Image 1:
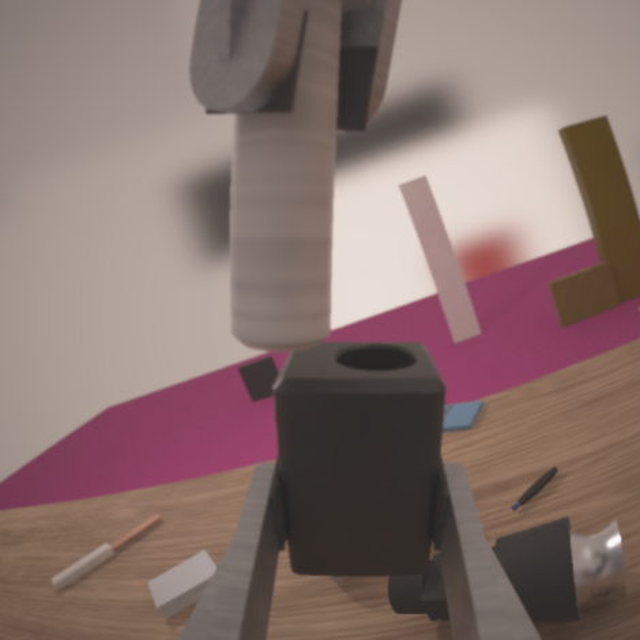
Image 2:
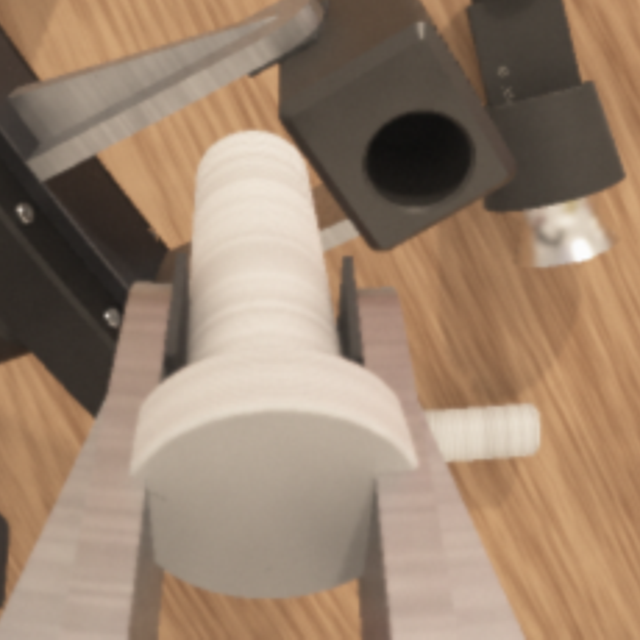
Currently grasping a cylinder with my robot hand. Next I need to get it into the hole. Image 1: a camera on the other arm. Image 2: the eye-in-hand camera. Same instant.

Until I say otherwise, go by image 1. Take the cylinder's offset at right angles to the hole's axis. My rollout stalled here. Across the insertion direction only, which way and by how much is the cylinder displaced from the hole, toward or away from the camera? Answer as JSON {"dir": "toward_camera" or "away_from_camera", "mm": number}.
{"dir": "toward_camera", "mm": 22.8}
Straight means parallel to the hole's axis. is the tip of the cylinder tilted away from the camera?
no
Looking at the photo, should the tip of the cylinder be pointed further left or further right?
It should be pointed further right.
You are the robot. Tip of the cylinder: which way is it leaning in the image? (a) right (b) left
b
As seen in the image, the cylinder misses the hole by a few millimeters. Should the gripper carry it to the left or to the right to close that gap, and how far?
To the right, 20.2 mm
